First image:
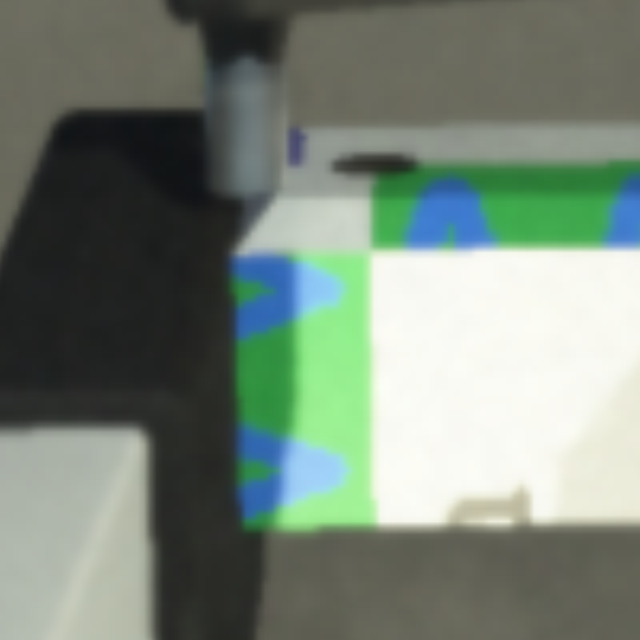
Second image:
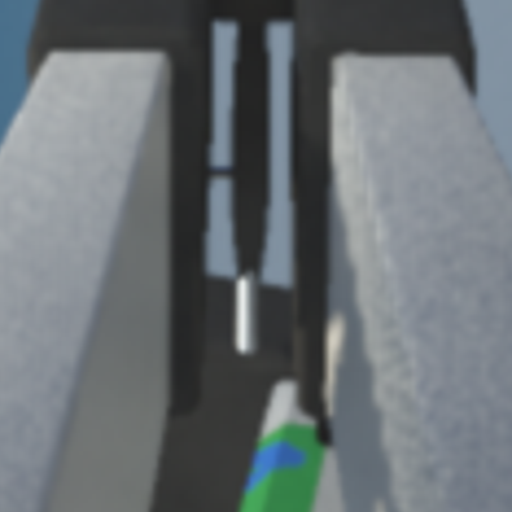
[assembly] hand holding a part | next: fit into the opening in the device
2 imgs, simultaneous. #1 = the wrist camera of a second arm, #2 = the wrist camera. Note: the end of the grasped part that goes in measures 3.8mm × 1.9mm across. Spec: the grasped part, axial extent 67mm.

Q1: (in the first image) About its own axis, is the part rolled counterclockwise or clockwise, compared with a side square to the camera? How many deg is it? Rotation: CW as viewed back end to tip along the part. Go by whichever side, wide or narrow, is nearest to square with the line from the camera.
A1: Can't tell exactly from this view: probably between 3 deg clockwise and 34 deg counterclockwise. A closer look or another angle would help.
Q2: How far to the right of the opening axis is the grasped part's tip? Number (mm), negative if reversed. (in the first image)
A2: -6.0
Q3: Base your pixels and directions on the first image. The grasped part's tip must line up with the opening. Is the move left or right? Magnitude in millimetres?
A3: 6.0 mm right
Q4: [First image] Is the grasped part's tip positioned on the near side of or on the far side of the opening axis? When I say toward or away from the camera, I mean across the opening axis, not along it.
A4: near side
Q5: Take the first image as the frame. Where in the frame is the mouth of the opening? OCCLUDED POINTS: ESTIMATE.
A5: (374, 164)
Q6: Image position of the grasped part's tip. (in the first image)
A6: (247, 185)
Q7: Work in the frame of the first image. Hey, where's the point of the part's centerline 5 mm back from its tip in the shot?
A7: (244, 82)
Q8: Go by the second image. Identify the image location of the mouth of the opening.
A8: (331, 428)
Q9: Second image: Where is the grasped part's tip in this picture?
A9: (248, 338)
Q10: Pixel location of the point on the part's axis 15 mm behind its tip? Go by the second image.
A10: (250, 166)
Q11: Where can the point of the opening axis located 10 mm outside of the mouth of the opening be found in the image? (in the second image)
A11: (334, 310)
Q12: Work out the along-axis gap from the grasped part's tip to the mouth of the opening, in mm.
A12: 2.6
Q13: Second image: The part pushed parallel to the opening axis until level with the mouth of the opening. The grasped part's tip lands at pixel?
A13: (248, 367)
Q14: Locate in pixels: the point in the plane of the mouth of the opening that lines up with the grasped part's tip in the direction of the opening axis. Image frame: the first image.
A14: (249, 238)
